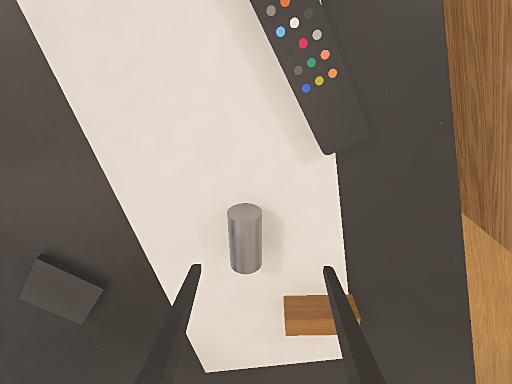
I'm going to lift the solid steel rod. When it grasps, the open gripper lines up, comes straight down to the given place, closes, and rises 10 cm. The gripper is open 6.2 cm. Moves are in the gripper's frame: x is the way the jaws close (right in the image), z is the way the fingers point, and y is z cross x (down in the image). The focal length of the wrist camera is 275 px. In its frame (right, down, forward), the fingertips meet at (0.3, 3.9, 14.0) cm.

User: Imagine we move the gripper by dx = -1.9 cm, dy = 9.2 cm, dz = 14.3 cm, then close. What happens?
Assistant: It's held firmly, and lifts cleanly.

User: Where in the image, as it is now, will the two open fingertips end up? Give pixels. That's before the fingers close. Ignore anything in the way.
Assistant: (218, 240) and (273, 241)

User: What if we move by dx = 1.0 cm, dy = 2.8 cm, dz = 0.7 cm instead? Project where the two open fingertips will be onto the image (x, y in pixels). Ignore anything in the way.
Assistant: (225, 294) and (333, 296)

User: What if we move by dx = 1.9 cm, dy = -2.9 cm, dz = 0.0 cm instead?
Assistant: (235, 219) and (371, 221)

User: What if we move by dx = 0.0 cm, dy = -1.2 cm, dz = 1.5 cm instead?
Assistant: (204, 230) and (320, 231)

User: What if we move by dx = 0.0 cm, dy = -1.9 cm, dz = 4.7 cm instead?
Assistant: (213, 191) and (312, 192)

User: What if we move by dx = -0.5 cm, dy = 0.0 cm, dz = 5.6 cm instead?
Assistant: (210, 210) and (299, 211)

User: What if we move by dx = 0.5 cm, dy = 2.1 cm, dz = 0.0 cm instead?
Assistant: (213, 296) and (327, 299)

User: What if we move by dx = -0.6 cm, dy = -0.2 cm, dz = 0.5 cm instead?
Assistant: (190, 256) and (309, 258)

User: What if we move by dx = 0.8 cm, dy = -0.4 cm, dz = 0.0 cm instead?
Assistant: (216, 260) and (340, 263)
